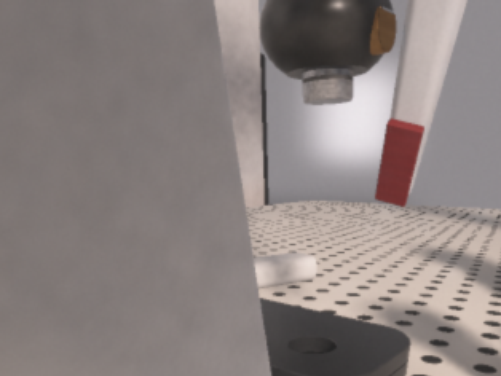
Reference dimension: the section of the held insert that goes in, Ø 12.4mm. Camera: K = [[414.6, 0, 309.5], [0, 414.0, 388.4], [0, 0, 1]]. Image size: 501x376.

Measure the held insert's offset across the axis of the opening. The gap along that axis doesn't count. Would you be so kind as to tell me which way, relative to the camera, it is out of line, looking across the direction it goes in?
Away from the camera
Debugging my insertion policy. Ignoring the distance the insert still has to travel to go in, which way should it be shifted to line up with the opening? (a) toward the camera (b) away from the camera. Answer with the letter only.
a
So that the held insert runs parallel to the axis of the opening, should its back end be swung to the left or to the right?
Right
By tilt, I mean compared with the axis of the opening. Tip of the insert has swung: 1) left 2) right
2
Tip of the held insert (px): [328, 101]
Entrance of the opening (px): [312, 344]
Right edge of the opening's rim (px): [336, 345]
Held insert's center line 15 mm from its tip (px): [326, 22]
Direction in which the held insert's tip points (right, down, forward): [0.04, 0.87, 0.49]
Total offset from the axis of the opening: 11.6 mm
